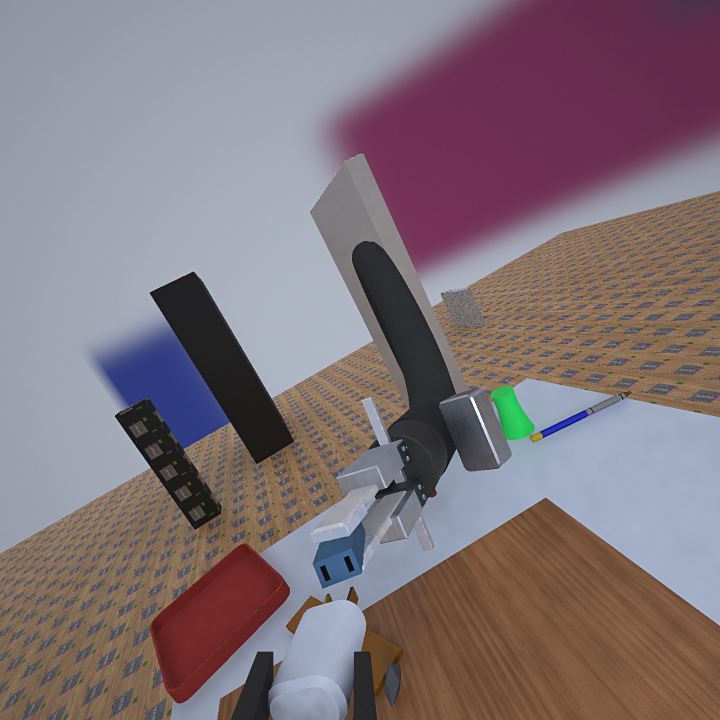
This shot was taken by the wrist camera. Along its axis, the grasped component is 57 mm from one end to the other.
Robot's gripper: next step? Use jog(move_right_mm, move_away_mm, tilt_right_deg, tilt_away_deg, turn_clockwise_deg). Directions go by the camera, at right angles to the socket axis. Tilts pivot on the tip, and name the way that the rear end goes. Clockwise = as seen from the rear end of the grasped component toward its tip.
jog(-5.0, -9.0, 6, -8, 0)
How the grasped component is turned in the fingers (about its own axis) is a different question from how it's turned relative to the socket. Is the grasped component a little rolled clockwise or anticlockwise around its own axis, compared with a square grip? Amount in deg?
anticlockwise, 24°
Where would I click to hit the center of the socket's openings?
[337, 568]
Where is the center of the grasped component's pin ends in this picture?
[342, 595]
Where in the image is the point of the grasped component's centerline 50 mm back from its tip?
[310, 692]
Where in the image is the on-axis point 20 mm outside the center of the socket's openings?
[332, 591]
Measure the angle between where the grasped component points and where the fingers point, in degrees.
13°
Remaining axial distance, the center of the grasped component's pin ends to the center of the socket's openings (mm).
6 mm
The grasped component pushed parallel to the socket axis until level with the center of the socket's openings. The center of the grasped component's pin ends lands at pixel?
[343, 588]
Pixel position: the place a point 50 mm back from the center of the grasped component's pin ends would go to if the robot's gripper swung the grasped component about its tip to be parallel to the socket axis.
[328, 678]
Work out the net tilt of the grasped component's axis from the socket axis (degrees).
10°
